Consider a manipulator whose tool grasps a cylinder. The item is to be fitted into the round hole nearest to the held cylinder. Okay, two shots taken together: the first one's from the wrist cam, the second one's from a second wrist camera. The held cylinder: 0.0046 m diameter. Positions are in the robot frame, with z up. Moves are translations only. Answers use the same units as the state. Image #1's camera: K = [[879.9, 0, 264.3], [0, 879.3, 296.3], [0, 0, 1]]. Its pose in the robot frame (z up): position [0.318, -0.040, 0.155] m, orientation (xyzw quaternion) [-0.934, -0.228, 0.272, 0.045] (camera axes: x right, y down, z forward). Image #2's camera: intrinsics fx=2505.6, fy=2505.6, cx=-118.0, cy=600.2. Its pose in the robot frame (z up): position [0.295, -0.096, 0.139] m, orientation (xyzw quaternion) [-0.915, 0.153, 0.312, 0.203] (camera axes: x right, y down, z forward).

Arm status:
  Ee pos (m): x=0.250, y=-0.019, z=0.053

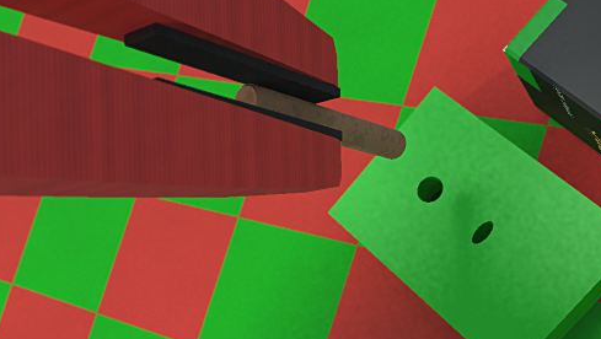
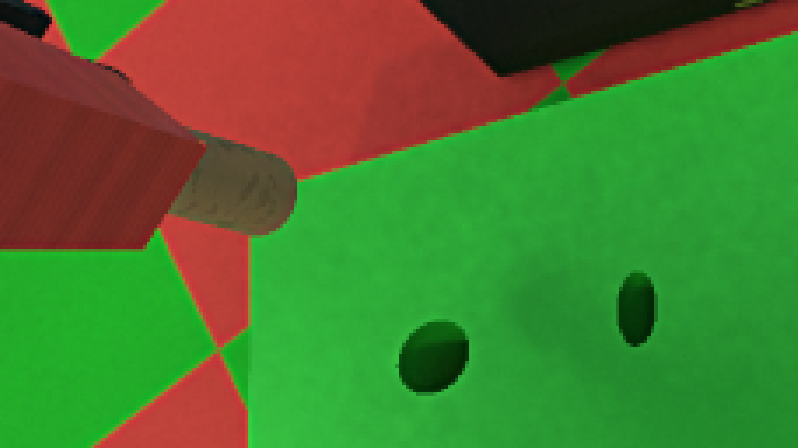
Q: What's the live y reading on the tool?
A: -0.019 m

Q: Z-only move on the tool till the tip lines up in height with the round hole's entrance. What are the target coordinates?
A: x=0.250, y=-0.019, z=0.031

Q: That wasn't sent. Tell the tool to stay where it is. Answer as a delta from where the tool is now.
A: x=0.000, y=0.000, z=0.000
